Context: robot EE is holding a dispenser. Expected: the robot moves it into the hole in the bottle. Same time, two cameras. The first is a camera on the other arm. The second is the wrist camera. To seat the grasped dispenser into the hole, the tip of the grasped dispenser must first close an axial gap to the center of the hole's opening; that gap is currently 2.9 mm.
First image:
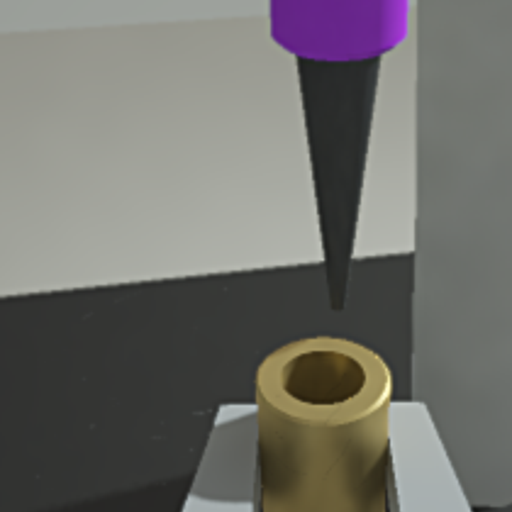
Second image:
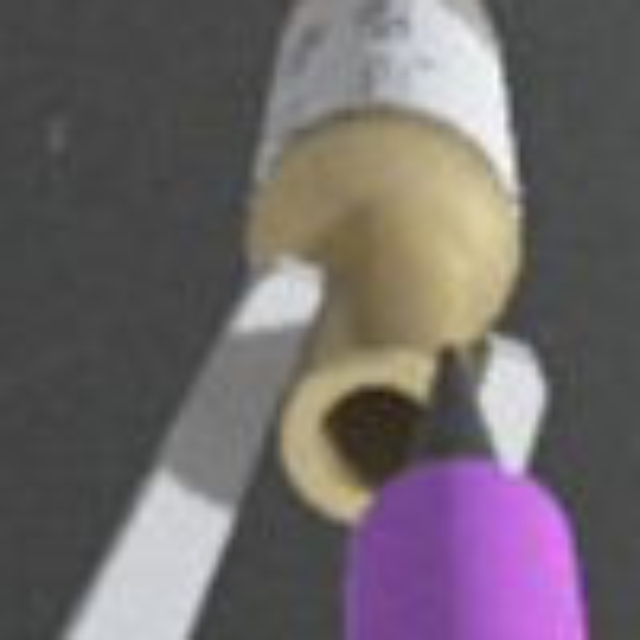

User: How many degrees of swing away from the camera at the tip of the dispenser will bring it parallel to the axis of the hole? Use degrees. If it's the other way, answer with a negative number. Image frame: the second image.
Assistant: 0
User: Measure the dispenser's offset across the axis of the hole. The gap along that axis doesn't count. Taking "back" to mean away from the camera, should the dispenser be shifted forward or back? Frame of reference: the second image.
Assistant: back
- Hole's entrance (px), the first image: (322, 376)
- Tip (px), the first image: (337, 306)
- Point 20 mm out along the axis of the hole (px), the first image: (321, 232)
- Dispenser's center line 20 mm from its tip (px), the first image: (338, 166)
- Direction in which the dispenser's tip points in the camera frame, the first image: [0.02, 0.86, 0.51]
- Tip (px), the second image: (449, 353)
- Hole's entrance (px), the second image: (377, 439)
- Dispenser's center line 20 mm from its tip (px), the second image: (454, 457)
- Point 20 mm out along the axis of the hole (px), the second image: (374, 549)
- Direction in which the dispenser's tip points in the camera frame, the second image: [0.00, -0.39, 0.92]
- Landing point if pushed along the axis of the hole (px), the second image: (449, 339)
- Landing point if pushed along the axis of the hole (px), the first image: (337, 324)
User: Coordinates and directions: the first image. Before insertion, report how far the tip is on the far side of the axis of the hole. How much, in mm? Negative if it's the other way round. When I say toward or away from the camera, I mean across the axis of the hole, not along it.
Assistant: +11
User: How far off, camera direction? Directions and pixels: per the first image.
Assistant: 11 mm too far from the camera.
